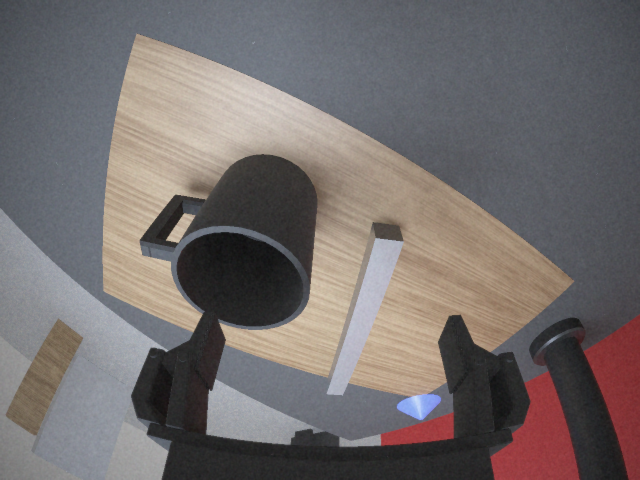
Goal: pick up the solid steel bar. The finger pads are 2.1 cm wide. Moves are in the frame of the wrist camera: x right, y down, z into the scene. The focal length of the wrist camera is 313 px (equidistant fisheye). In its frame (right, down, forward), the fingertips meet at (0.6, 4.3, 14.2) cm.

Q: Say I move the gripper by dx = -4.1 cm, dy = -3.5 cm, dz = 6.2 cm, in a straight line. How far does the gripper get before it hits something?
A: About 3.9 cm

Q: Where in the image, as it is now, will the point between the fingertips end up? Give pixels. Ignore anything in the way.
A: (266, 251)

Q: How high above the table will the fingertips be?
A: 4.9 cm

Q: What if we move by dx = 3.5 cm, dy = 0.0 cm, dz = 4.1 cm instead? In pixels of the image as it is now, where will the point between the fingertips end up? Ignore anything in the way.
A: (386, 311)

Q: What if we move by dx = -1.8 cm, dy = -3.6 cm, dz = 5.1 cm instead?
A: (299, 251)
